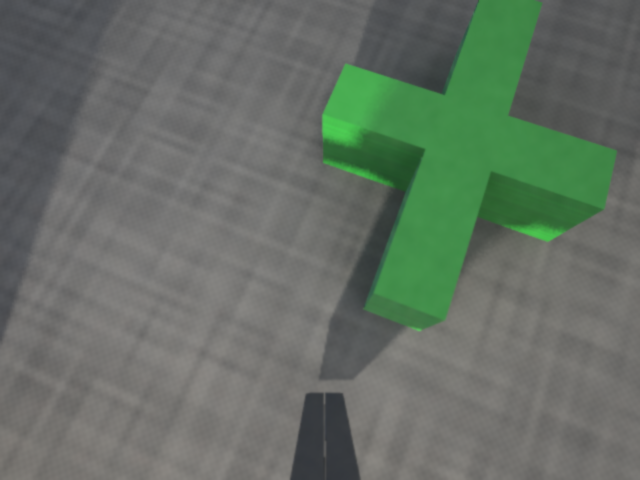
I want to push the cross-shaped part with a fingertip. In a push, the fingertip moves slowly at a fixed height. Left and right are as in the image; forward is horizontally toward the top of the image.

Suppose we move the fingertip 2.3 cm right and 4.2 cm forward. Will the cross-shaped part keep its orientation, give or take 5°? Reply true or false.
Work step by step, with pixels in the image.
The push goes from [324, 402] to [389, 276].
In the image, it goes mostly up.
The center of mass is at [452, 157]. Projected to the push's height, it's at [446, 167].
The push's line passes through the center of mass.
Pushing up, through the center of mass, slides it with almost no turn.
Answer: true

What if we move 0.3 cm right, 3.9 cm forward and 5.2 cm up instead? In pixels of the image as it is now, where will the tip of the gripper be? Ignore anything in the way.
[336, 240]
